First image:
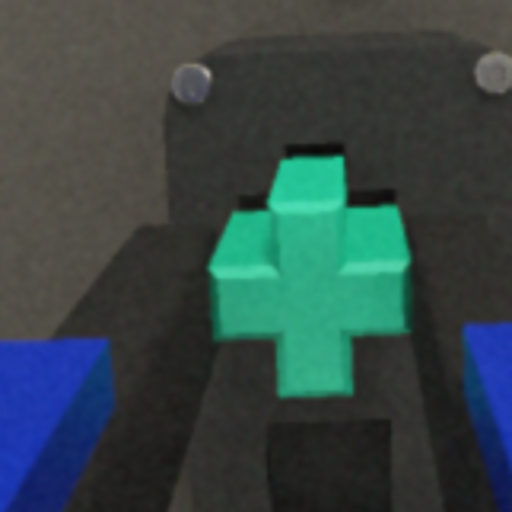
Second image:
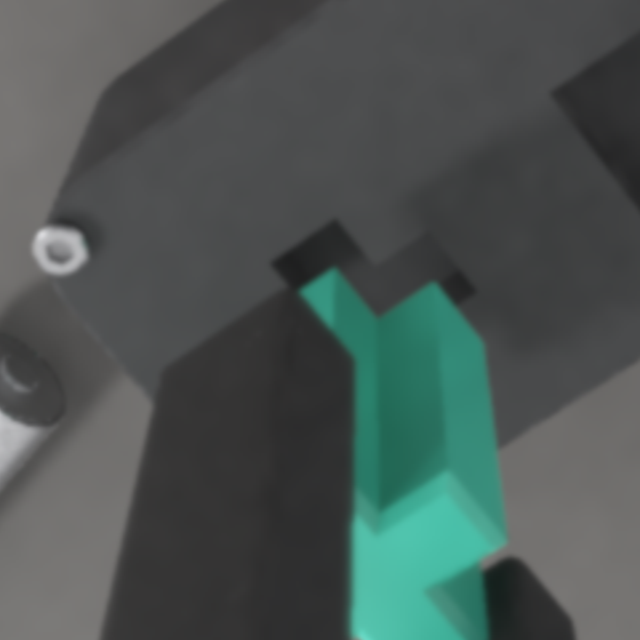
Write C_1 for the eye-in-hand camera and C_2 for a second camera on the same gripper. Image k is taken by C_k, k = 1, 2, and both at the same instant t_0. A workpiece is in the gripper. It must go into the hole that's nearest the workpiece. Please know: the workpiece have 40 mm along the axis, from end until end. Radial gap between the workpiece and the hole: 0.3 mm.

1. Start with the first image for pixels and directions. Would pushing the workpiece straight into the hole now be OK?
Yes. It's lined up and straight, so push it straight in.
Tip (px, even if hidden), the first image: [316, 238]
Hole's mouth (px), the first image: [317, 222]
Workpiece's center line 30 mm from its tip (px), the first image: [312, 284]
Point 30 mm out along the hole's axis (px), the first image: [314, 263]
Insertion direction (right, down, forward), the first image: [-0.07, -0.18, 0.98]
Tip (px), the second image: [368, 365]
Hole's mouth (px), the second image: [366, 319]
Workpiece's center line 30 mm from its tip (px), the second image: [368, 521]
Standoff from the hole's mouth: 11 mm
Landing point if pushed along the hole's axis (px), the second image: [368, 317]
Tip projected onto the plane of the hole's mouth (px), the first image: [317, 224]
